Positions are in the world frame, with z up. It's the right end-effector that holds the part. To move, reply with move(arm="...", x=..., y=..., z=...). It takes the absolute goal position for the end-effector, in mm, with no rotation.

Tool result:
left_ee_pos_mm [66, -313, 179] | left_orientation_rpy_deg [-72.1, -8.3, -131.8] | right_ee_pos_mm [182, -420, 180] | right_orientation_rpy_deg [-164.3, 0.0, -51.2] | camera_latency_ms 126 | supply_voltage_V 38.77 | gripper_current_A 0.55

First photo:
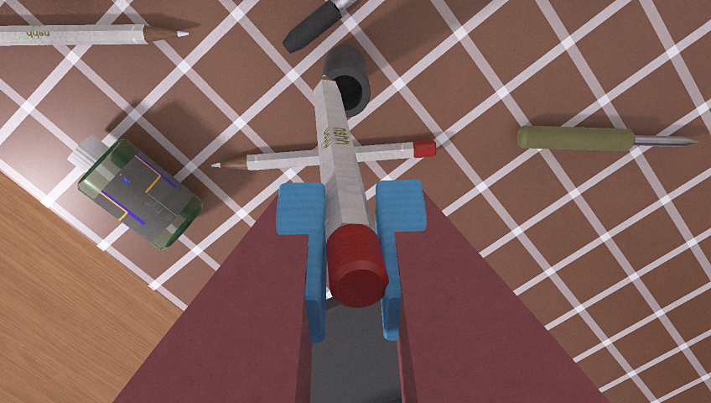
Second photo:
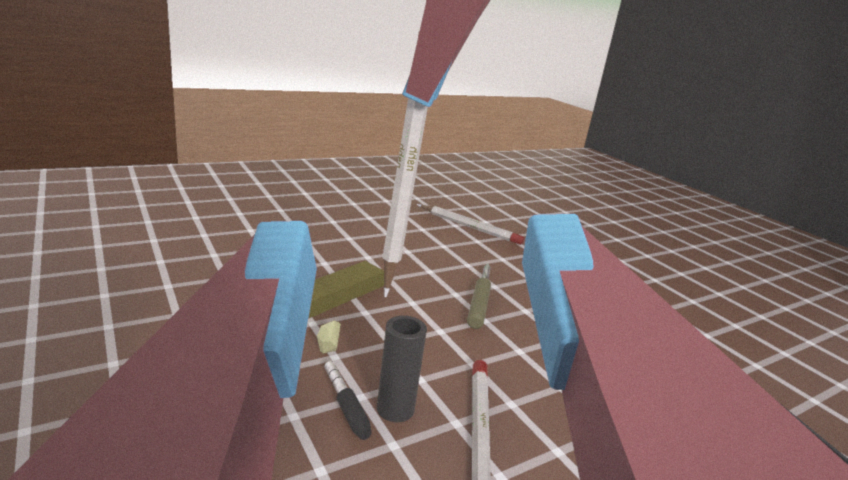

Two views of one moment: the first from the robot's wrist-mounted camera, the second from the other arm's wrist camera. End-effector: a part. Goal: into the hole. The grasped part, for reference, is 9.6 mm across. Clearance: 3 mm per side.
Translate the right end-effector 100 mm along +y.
move(arm="right", x=182, y=-320, z=180)
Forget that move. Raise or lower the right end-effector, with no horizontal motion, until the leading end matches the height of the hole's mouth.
move(arm="right", x=182, y=-420, z=160)
